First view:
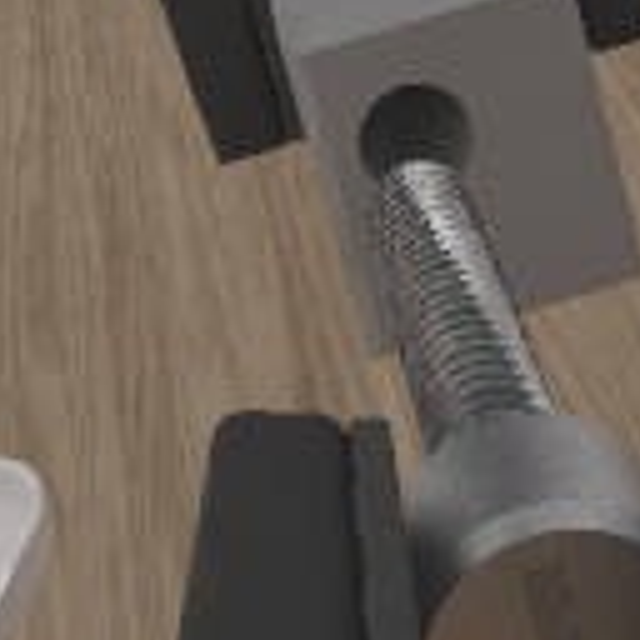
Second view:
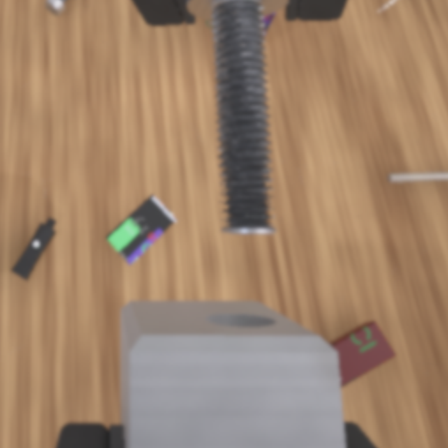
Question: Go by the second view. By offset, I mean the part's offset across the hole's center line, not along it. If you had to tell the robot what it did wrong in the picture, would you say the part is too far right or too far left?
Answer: I'd say it's too far right.
